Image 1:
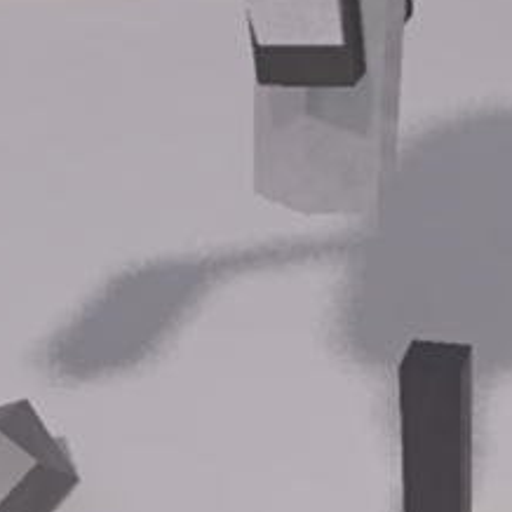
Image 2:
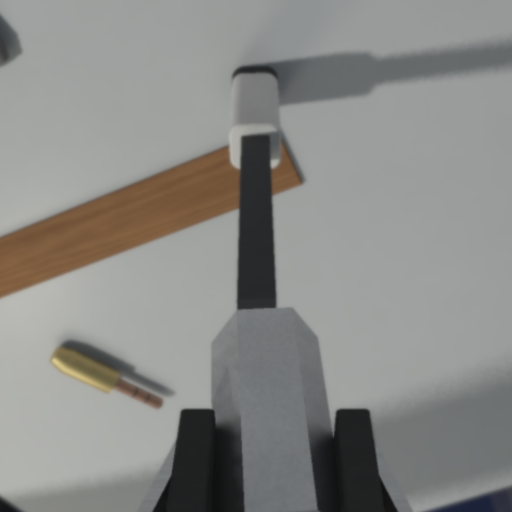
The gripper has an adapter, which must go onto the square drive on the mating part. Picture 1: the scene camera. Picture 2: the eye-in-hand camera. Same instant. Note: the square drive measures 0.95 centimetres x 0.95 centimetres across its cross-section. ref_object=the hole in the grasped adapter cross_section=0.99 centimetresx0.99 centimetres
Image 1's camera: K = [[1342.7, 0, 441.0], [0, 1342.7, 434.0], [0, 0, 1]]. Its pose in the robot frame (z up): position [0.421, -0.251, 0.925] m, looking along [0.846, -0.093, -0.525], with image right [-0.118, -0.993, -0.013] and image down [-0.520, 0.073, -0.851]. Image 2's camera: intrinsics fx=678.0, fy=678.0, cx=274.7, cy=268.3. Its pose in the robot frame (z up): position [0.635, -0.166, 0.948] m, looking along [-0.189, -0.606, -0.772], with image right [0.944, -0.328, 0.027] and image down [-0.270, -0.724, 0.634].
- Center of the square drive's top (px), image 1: (435, 356)
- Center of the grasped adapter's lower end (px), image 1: (325, 191)
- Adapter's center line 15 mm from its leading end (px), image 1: (328, 87)
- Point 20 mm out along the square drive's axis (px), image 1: (433, 233)
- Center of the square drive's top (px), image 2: (257, 313)
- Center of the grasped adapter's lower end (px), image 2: (264, 339)
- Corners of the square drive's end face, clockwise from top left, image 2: (236, 299), (276, 298), (276, 327), (237, 328)
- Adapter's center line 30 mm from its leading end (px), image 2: (275, 479)
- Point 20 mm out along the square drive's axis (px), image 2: (257, 377)
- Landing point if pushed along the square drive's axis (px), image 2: (263, 260)
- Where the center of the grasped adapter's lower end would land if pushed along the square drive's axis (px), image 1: (334, 341)
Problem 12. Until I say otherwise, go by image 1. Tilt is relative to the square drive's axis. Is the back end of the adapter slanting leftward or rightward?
It slants rightward.
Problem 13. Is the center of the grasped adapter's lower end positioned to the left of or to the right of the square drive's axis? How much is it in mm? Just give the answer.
Left, 15.2 mm
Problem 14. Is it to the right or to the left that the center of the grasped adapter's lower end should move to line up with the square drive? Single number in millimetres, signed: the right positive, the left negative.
15.2
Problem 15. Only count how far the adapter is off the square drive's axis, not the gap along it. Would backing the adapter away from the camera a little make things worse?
Yes
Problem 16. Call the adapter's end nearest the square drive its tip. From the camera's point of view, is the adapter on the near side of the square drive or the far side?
The far side.
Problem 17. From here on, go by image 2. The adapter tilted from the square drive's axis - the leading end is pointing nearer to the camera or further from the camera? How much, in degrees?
Nearer, 4°
